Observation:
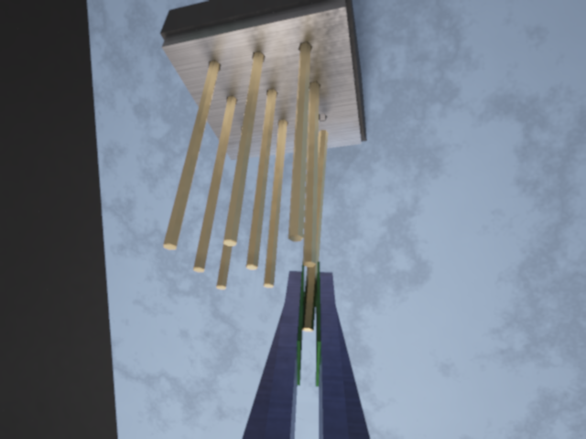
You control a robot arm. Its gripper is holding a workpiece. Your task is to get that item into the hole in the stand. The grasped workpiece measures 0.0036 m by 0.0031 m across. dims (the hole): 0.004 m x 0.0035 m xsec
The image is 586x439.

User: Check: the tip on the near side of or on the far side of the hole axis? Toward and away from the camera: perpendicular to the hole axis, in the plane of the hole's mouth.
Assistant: Near side
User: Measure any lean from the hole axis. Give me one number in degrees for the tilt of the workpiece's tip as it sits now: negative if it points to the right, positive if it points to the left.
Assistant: -3°
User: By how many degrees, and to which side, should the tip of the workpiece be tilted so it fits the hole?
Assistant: 3° to the left
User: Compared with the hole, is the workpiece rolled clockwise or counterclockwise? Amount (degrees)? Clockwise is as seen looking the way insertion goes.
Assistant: Unclear from this view: somewhere between 19° clockwise and 16° counterclockwise. I'd look again from closer, or from another side.
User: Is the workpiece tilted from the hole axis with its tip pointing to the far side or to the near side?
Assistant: Near side
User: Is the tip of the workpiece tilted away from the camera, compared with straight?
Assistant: No
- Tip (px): (323, 132)
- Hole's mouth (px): (321, 117)
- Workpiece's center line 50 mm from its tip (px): (313, 256)
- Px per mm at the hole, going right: 2.6
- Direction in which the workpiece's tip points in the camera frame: [0.10, -0.88, 0.46]
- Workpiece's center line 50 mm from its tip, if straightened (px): (322, 254)
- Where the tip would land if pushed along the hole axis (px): (323, 114)
